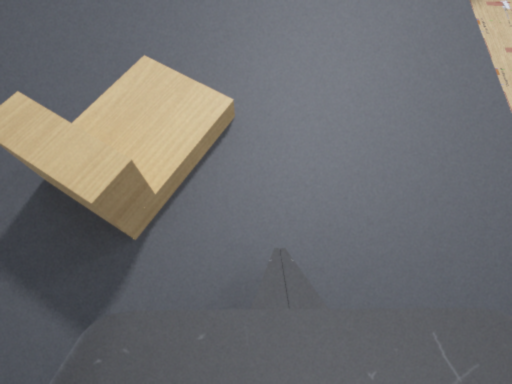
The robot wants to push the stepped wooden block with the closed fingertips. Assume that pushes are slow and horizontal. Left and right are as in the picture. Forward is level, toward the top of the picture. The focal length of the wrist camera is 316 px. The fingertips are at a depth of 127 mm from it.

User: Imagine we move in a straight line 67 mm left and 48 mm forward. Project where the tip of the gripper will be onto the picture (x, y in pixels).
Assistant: (132, 158)

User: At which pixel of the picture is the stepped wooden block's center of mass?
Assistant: (119, 146)

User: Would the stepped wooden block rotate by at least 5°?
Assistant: No

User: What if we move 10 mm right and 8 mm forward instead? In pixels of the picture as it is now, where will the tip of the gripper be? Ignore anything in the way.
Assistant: (303, 241)

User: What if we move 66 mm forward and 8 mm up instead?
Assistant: (276, 115)

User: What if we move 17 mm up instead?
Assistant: (281, 250)
